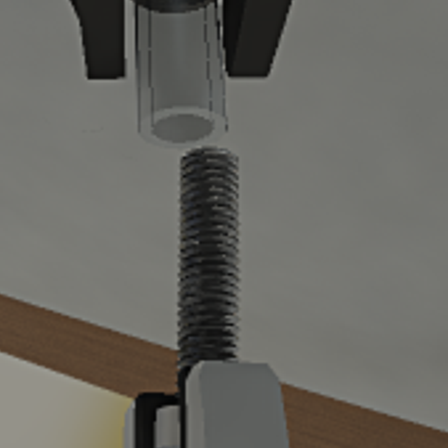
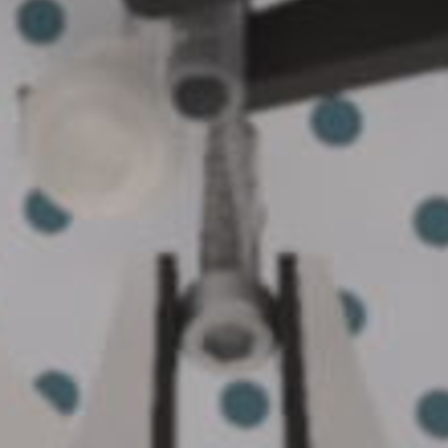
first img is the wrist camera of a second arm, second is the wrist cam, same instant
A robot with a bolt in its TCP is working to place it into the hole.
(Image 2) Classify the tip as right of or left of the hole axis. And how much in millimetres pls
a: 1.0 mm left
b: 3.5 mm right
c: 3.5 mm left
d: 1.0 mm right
b
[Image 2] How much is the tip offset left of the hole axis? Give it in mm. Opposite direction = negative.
-3.5
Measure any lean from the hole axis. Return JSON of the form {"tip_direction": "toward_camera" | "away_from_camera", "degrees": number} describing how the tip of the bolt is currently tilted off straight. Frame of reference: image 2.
{"tip_direction": "away_from_camera", "degrees": 2}
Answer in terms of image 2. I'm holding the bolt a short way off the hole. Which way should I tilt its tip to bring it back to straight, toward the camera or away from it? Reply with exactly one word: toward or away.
toward
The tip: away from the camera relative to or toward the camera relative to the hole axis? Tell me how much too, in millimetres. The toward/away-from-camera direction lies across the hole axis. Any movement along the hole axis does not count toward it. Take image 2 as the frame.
away, 1.2 mm
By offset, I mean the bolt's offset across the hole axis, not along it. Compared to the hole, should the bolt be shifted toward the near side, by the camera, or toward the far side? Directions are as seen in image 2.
Toward the near side, 1.2 mm.
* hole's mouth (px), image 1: (182, 128)
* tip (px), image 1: (208, 159)
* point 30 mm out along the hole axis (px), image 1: (192, 414)
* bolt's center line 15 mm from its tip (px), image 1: (208, 303)
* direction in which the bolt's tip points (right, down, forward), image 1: [0.05, -0.94, 0.34]
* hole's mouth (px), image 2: (200, 97)
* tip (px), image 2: (232, 136)
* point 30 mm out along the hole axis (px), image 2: (197, 304)
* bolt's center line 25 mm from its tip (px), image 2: (228, 305)
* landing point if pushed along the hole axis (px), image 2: (232, 106)
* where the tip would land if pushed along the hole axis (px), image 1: (206, 115)
